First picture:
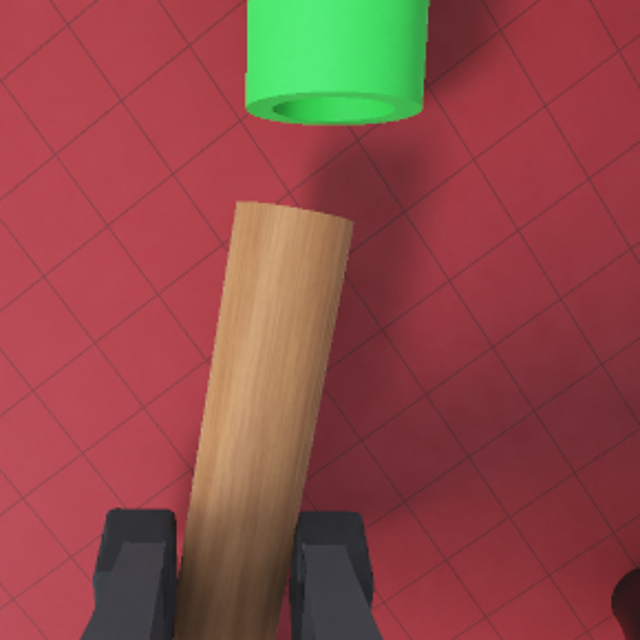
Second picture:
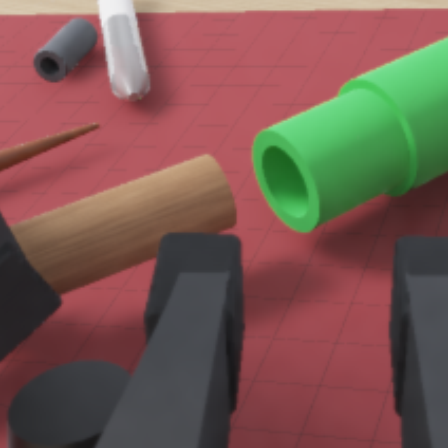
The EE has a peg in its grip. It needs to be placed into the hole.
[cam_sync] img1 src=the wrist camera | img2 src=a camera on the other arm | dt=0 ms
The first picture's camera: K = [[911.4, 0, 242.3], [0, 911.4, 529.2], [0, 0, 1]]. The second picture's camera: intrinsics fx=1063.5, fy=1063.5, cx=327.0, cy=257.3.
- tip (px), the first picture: (295, 212)
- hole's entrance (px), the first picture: (333, 109)
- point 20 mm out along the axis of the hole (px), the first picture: (326, 281)
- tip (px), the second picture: (219, 191)
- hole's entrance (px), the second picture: (284, 181)
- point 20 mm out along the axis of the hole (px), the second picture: (197, 223)
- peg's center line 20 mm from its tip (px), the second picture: (120, 228)
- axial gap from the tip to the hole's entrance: 12.0 mm
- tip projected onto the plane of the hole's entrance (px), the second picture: (270, 167)
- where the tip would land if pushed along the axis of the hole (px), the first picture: (298, 106)

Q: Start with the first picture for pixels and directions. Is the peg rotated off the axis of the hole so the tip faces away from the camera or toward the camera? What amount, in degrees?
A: 0°

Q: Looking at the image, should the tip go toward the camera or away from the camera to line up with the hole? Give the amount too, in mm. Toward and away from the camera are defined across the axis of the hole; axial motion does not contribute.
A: 2.0 mm away

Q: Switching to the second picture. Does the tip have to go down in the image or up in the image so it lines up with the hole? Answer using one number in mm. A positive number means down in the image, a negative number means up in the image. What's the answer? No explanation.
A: 3.7

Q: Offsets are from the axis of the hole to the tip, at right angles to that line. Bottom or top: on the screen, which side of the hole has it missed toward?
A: top
